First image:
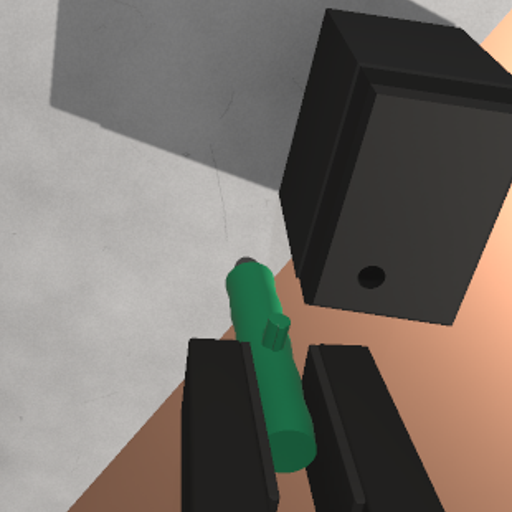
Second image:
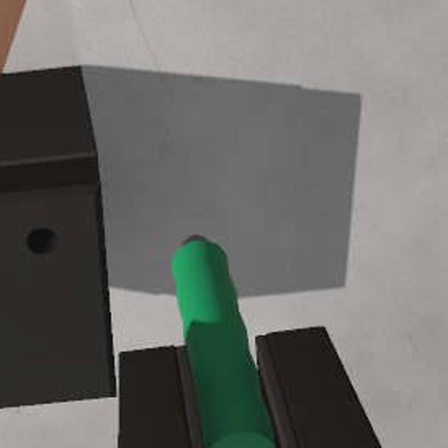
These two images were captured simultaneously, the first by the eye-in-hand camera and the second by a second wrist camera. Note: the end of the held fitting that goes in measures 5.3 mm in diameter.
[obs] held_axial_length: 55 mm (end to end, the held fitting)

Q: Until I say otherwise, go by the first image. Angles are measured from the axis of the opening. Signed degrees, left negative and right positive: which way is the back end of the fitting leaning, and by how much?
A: +2.9°

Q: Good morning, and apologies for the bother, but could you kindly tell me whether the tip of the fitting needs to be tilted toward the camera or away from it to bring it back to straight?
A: Away

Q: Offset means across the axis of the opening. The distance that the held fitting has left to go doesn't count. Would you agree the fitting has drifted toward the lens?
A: Yes

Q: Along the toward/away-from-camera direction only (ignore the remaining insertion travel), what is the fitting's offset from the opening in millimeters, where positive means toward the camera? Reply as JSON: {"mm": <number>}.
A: {"mm": 13.1}

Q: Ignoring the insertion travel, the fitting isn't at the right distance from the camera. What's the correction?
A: Move it farther from the camera.

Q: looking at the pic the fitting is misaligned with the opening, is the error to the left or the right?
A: to the left
